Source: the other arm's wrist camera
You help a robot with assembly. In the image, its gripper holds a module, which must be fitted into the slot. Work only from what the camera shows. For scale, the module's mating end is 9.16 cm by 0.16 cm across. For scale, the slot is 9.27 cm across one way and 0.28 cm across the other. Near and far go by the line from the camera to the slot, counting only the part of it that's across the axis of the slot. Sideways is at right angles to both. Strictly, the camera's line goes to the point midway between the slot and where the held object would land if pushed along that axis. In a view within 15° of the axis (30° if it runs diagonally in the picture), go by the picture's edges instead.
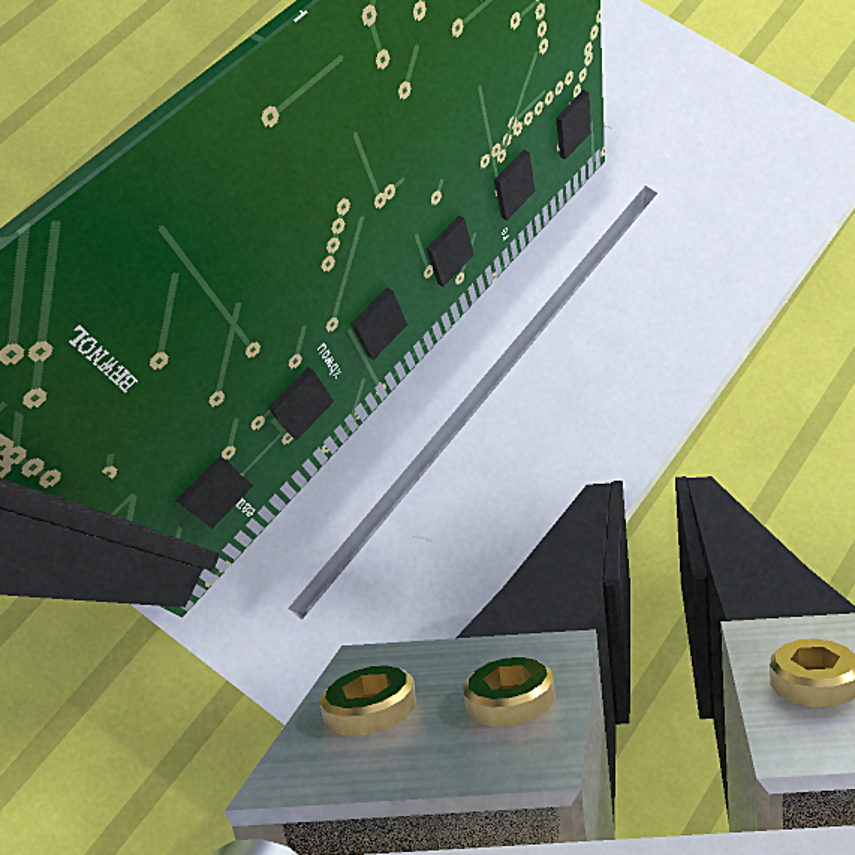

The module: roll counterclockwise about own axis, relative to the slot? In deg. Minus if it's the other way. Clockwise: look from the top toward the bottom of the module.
1
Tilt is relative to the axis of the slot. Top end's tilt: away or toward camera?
away
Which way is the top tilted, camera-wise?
Away from the camera.
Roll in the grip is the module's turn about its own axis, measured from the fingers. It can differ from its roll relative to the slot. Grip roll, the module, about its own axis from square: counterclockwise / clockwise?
Clockwise
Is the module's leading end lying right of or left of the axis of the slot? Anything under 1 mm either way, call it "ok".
Left
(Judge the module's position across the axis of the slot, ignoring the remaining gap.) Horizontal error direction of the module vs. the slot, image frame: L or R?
L
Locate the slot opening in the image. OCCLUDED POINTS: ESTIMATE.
(491,380)
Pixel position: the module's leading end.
(419,355)
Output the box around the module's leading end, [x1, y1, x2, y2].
[187, 166, 597, 603]
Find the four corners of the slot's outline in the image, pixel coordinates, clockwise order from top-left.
(641,189), (654,197), (307,613), (293,602)
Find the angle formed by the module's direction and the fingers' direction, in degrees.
26°
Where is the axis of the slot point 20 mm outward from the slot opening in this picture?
(474,317)
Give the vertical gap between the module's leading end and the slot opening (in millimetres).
14.2 mm
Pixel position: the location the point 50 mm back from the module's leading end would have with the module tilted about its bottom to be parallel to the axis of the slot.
(297,83)
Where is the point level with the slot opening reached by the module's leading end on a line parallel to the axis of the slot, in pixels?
(437,396)
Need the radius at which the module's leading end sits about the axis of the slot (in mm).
9.0 mm
